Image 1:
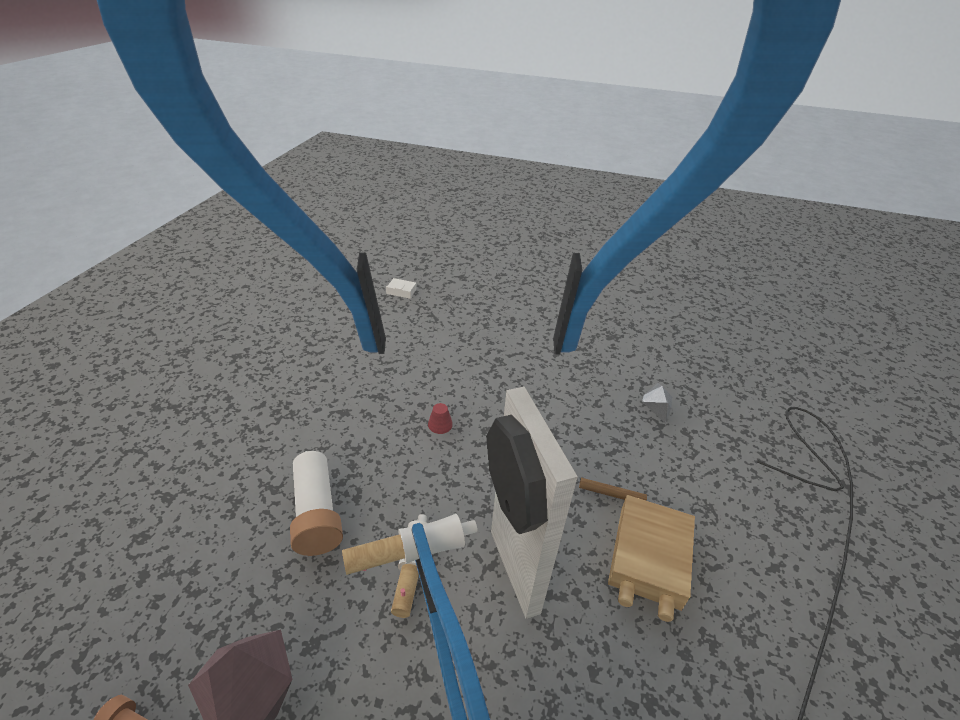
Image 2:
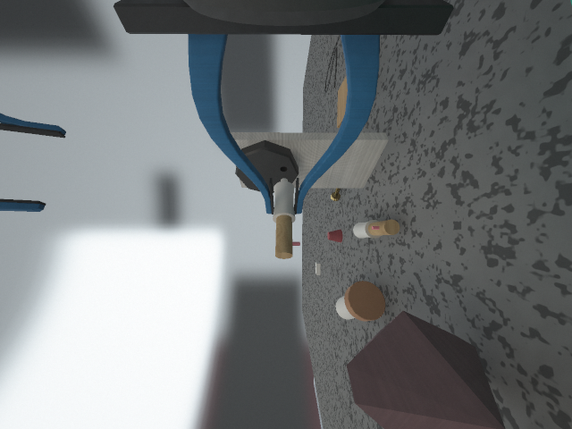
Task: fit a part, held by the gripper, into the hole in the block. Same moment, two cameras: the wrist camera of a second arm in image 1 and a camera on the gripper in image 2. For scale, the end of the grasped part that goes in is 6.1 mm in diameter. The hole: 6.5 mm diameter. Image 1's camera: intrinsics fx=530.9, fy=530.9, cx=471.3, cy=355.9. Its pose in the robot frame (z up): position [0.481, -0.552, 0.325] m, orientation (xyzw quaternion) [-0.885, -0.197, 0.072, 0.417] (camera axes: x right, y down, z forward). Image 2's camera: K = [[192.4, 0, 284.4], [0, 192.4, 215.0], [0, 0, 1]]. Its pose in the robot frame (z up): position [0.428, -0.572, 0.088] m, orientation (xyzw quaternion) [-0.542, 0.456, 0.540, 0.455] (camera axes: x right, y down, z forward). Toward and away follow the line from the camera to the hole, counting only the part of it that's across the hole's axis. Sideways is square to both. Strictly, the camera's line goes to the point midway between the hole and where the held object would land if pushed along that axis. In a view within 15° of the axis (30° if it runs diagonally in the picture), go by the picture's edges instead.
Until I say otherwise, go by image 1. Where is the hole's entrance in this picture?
(507, 505)
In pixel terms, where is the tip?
(475, 525)
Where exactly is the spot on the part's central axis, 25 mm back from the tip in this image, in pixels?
(427, 539)
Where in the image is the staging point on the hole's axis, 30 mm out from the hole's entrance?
(452, 520)
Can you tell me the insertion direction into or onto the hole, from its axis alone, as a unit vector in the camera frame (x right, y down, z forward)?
[0.95, -0.18, 0.27]
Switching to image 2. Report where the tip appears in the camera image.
(284, 180)
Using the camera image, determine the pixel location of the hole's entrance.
(283, 169)
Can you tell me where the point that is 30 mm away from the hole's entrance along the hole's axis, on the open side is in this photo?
(283, 194)
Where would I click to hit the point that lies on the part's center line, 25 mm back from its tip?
(284, 205)
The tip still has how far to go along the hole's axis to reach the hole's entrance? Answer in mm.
19.7 mm
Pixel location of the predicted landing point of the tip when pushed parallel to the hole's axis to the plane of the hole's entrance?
(284, 164)
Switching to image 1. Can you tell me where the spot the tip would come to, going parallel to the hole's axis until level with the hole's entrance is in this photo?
(511, 515)
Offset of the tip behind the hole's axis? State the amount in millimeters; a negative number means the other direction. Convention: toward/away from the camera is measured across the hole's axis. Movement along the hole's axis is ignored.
-2.8
